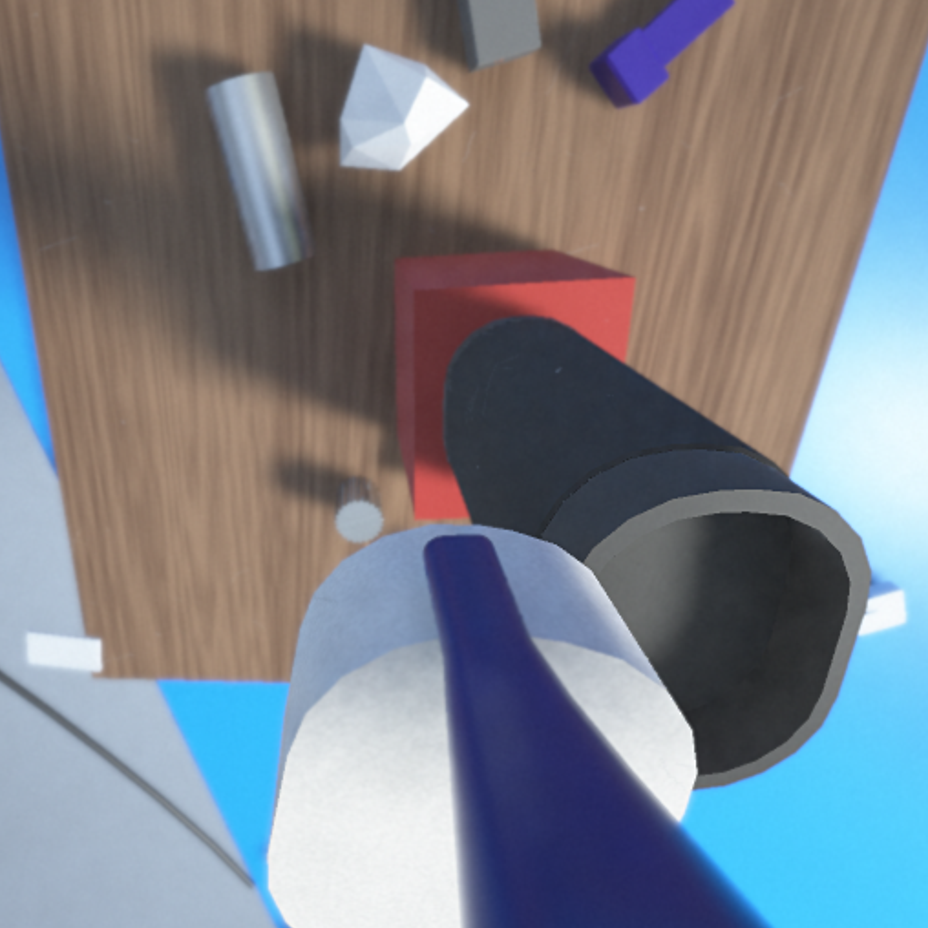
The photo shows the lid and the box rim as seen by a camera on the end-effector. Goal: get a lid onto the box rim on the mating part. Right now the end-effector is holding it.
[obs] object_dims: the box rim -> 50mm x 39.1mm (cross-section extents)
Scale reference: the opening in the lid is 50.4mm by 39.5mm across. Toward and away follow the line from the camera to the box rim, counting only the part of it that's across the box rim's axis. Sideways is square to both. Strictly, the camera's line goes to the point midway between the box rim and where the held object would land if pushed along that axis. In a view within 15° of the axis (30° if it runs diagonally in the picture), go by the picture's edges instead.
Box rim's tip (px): (702, 658)
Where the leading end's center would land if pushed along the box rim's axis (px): (442, 690)

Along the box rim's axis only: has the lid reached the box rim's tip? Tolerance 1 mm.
Yes

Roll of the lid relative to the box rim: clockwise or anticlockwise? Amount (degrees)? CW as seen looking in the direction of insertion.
13° clockwise

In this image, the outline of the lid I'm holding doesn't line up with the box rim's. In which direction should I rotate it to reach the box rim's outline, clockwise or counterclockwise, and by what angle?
Counterclockwise, 13°.
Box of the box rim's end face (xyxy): [551, 489, 870, 792]
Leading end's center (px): (443, 693)

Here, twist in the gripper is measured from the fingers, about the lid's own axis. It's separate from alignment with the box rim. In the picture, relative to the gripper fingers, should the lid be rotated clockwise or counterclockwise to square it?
It should be rotated counterclockwise.

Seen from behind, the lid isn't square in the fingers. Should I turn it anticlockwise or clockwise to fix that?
anticlockwise

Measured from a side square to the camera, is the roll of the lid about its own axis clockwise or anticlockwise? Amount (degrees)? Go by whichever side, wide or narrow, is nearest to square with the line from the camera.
22° clockwise
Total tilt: 0°
